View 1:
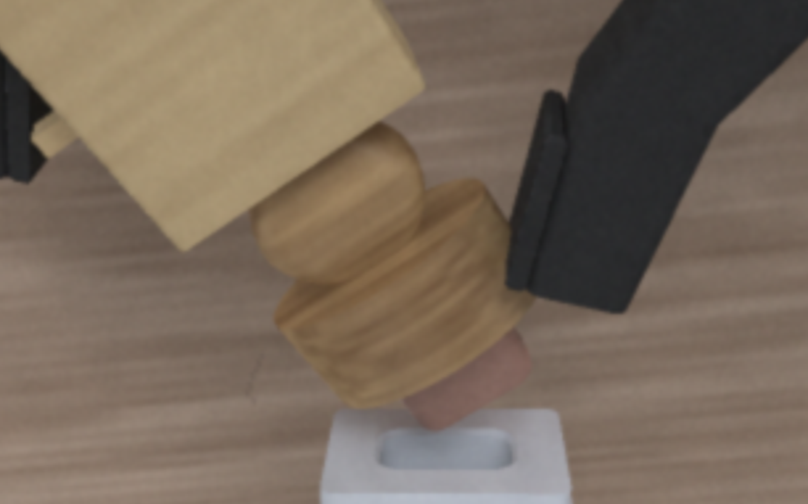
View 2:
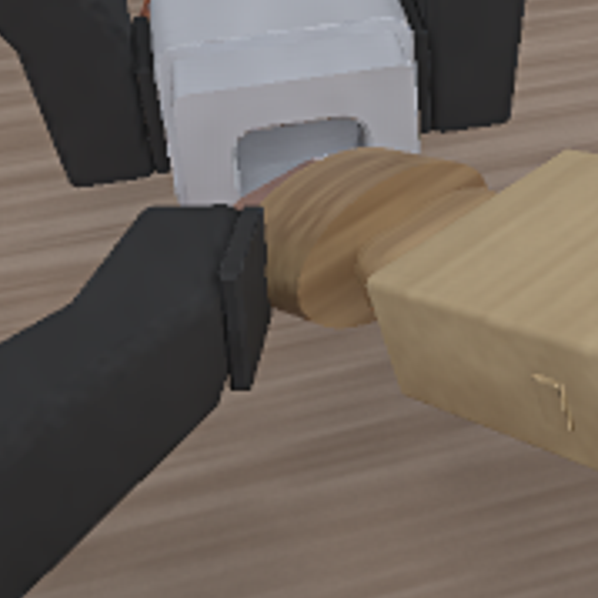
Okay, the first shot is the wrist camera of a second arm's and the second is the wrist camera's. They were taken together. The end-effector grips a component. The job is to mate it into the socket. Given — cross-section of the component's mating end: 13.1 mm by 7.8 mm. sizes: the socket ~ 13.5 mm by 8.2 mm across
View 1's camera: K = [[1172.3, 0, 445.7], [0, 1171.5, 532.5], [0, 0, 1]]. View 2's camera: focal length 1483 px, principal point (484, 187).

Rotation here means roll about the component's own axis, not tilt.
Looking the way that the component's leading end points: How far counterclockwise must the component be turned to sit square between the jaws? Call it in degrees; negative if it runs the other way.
-17.7
